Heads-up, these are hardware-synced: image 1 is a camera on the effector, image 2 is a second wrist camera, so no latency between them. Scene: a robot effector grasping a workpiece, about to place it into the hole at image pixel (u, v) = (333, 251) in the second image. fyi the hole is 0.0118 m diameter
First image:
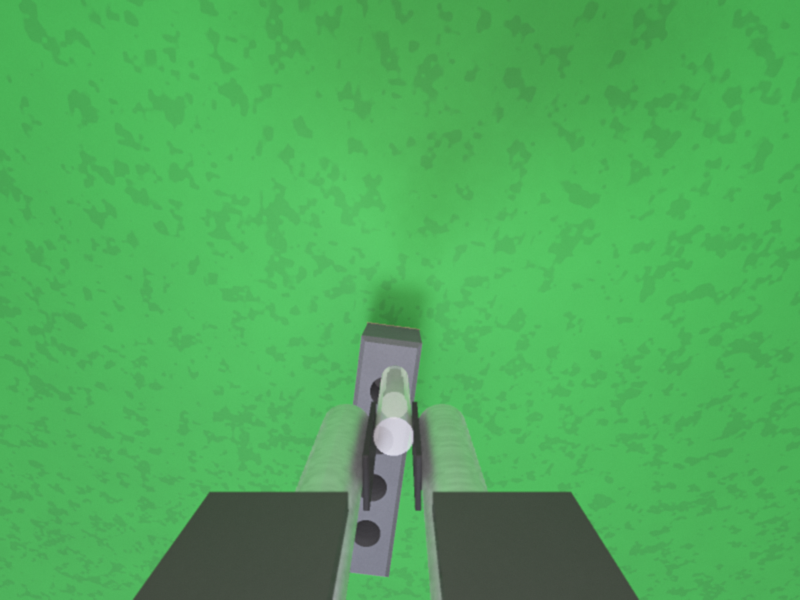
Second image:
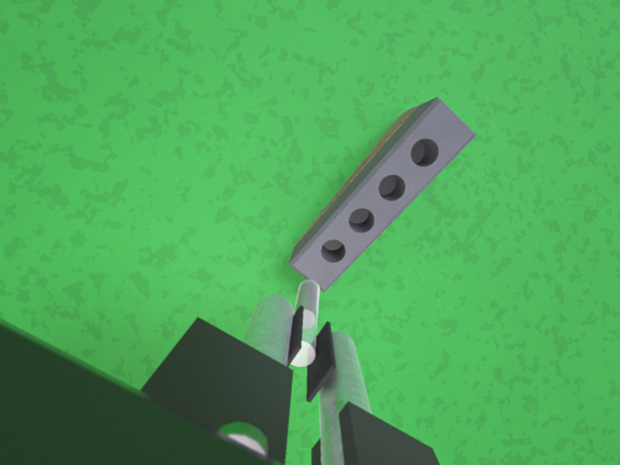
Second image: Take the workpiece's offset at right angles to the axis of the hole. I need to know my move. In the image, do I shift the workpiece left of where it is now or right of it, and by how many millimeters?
Right of it, 10.2 mm
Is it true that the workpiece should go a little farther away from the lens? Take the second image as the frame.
No
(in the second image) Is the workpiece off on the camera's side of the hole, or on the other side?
the other side
